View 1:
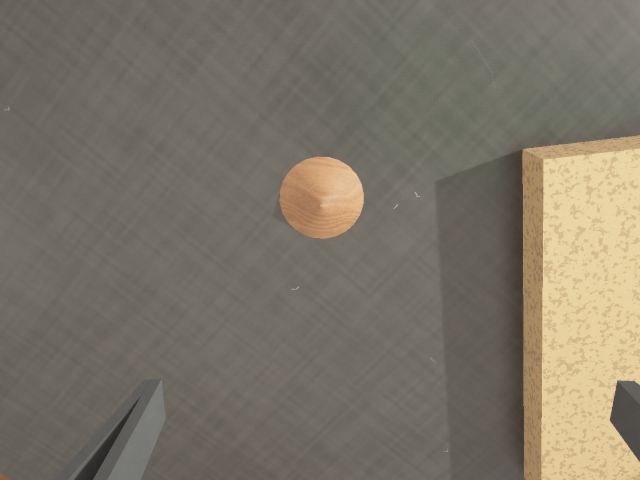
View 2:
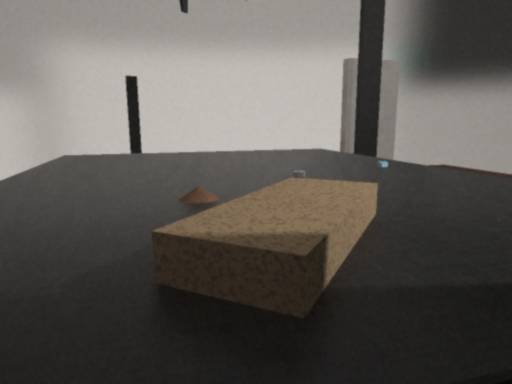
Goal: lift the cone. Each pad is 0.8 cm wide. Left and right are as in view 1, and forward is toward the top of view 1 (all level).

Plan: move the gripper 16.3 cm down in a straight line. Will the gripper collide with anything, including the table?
No
